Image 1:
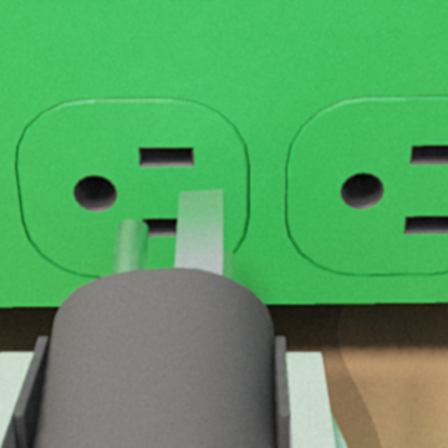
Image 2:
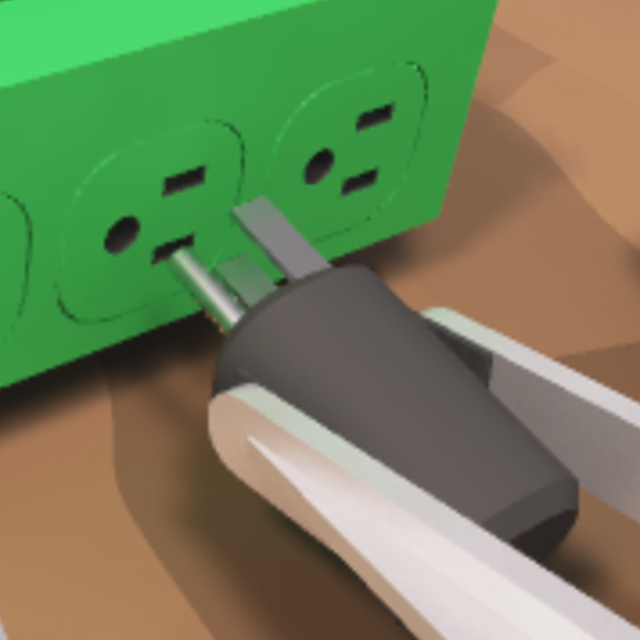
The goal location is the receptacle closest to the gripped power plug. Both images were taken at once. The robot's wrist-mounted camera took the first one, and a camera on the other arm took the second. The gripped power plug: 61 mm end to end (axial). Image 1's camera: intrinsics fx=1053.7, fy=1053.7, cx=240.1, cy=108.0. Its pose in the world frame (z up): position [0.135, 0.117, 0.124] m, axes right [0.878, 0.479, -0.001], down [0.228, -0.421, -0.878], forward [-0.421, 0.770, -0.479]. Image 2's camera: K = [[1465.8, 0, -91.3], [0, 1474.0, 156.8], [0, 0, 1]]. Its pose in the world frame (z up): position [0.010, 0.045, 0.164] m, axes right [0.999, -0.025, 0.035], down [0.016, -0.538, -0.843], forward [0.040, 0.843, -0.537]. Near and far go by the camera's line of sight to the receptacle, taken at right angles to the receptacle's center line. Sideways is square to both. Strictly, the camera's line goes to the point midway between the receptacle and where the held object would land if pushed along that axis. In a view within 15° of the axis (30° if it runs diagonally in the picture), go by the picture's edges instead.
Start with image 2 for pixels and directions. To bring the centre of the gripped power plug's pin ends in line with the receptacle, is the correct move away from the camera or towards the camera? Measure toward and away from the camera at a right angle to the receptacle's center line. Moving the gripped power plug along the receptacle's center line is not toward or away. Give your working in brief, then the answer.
Image 2: tip at (209, 243), receptacle at (152, 224)
Image 1: tip at (172, 225), receptacle at (134, 193)
Let g be the gap along the axis, d the offset away from image 2's camera, and s the offset downward in image 2
s ≈ -3.0 mm
In image 2 it looks 8.3 mm out along the axis: 0.8 g + 0.6 d + 0.01 s = 8.3
In image 1 it looks 6.2 mm across the axis (right is positive): 0.82 d - 0.57 s = 6.2
Solving: g = 6.3 mm, d = 5.5 mm
Answer: Towards
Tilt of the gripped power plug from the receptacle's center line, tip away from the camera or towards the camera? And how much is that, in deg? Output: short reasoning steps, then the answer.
If it were straight, the gripped power plug would be seen about 55° from end-on
It's seen about 63° from end-on
Its back end leans 63 - 55 = 8° away from the camera, so its tip points towards the camera
Answer: Towards, 8 deg
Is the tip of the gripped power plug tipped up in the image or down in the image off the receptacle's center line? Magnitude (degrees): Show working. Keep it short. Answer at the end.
Tip at (209, 243)
30 mm back along its center line: (339, 388)
If it were straight, that would be at (352, 357)
The difference has a component of 32.5 px down in the image
At about 7.27 px/mm, that's 32.5 / 7.27 = 4.5 mm
Its back end leans asin(4.5 / 30) = 9° that way, so its tip points up in the image
Answer: Up, 9 deg
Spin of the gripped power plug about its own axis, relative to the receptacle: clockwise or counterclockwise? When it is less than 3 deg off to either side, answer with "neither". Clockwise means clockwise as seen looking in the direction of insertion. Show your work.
Across its tip, its midline runs from (165, 262) to (251, 226)
Matched to the receptacle, that would run from (166, 258) to (250, 229)
So it's rolled about 5° counterclockwise
Answer: Counterclockwise
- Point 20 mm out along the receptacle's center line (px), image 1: (123, 274)
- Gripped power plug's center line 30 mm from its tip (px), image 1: (160, 399)
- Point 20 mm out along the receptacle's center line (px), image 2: (241, 296)
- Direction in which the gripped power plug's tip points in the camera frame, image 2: [-0.48, -0.63, 0.60]
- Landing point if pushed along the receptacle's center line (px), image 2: (182, 222)
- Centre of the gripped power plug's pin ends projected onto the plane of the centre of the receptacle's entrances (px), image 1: (174, 201)
